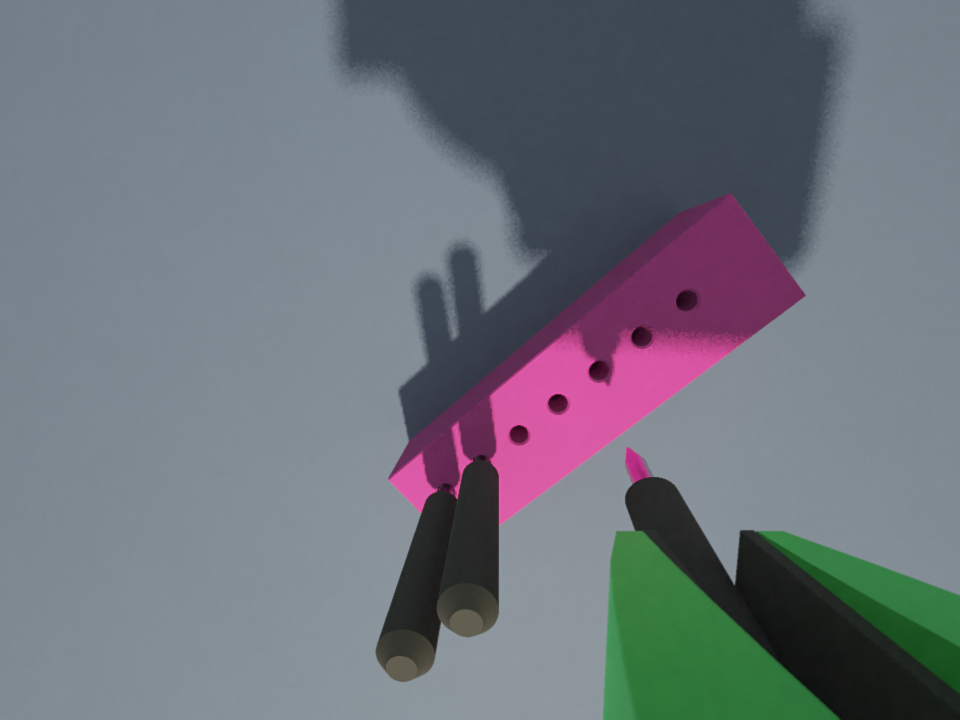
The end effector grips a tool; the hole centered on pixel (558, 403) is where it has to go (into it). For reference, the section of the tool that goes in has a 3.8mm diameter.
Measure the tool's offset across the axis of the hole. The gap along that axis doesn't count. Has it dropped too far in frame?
Yes
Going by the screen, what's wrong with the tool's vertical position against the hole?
It's low
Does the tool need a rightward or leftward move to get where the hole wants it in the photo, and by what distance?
Leftward, 11.8 mm
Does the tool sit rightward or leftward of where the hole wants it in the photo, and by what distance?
Rightward, 11.8 mm
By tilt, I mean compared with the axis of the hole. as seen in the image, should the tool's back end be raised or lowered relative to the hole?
it should be raised.
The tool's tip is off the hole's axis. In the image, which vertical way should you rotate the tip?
Down
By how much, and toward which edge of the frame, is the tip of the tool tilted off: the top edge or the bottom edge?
6° toward the top edge
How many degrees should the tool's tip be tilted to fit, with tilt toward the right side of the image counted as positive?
-4°
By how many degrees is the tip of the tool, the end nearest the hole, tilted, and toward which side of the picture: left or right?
4° to the right
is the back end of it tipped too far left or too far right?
left
